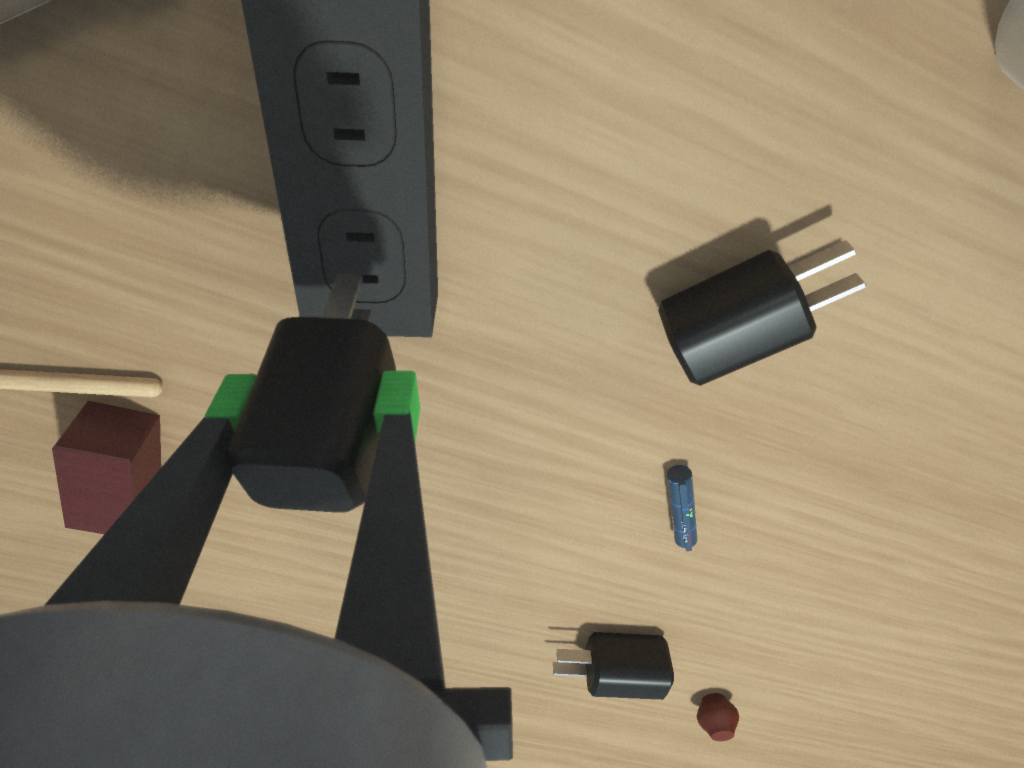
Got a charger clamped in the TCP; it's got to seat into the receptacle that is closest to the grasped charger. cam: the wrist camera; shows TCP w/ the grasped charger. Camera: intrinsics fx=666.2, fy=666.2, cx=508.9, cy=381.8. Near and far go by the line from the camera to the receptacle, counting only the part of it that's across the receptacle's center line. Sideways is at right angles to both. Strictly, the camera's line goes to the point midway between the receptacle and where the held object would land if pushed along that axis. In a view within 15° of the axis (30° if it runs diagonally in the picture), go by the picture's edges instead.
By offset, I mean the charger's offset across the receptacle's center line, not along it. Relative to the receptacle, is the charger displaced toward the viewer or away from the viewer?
Away from the viewer
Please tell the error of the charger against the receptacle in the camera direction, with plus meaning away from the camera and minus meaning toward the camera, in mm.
+3.0 mm
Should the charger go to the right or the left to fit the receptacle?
It should go to the left.
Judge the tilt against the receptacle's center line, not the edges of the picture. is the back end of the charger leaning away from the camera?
yes
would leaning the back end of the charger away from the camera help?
no
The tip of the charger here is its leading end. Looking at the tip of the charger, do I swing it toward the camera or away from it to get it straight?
Away
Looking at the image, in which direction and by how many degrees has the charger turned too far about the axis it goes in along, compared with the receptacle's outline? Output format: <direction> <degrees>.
counterclockwise 3
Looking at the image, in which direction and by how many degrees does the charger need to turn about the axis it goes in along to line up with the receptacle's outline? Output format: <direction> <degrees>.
clockwise 3
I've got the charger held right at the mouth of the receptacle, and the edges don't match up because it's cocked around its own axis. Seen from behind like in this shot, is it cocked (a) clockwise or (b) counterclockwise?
b
